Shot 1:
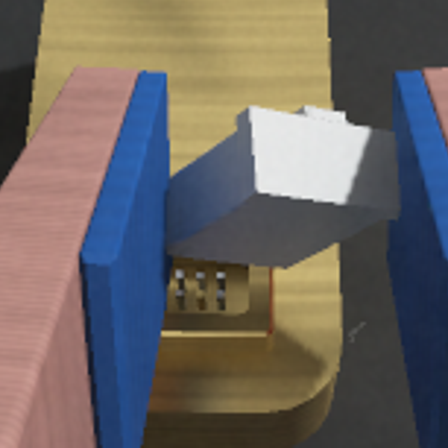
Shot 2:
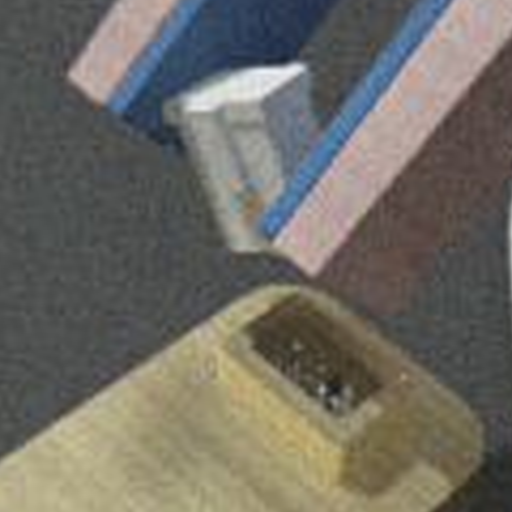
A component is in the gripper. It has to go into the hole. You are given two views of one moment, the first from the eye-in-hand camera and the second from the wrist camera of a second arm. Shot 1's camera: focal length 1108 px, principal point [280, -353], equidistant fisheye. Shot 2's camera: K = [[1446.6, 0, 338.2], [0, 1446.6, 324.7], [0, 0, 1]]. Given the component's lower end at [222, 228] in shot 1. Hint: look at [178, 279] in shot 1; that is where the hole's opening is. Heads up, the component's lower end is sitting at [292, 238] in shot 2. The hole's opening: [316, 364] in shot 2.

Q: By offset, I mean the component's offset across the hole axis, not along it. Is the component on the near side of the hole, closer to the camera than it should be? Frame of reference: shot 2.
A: No

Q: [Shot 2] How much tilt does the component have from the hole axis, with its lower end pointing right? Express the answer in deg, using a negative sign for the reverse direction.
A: 25

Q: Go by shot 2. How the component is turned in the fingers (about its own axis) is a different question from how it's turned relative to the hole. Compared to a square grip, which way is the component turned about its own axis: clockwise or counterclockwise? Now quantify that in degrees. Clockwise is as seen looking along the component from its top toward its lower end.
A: counterclockwise, 6°

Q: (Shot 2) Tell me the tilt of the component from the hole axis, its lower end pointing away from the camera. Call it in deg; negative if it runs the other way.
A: -22

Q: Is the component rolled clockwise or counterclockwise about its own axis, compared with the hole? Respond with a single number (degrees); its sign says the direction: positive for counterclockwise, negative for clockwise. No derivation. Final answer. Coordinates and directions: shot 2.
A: 5

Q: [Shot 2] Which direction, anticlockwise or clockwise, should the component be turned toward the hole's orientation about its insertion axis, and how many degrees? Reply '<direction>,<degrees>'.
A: clockwise,5
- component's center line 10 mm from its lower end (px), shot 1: [287, 190]
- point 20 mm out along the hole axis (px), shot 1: [159, 207]
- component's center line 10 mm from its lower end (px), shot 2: [255, 147]
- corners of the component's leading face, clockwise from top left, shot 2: [227, 251], [270, 220], [359, 224], [315, 258]
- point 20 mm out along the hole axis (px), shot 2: [331, 231]
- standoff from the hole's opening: 15 mm
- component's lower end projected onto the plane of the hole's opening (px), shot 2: [284, 336]
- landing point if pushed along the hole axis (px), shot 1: [229, 280]

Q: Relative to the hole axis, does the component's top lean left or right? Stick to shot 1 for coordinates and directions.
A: right

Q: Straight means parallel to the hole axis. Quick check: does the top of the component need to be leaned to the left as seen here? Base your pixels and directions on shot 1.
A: Yes.

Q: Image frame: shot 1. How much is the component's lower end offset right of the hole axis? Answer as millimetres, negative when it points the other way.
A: 5

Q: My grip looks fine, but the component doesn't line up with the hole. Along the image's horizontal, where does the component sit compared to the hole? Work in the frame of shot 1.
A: To the right of it.
